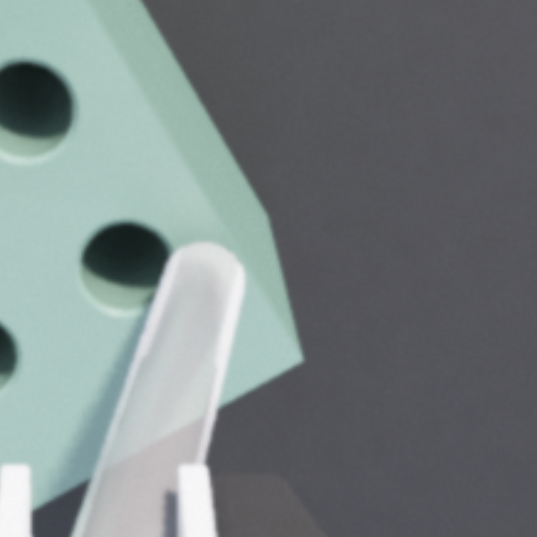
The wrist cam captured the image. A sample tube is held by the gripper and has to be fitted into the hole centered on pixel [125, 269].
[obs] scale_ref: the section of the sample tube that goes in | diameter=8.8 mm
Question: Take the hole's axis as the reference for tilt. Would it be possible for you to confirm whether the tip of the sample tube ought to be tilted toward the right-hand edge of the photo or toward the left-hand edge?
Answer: It ought to be tilted toward the left-hand edge.

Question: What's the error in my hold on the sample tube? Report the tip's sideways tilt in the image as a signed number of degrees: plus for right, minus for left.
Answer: 9°

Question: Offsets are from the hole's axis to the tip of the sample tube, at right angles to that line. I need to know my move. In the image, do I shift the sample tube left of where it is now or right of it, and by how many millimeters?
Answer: Left of it, 8.4 mm

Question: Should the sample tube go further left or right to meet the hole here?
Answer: left

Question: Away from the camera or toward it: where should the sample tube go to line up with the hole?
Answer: Toward it
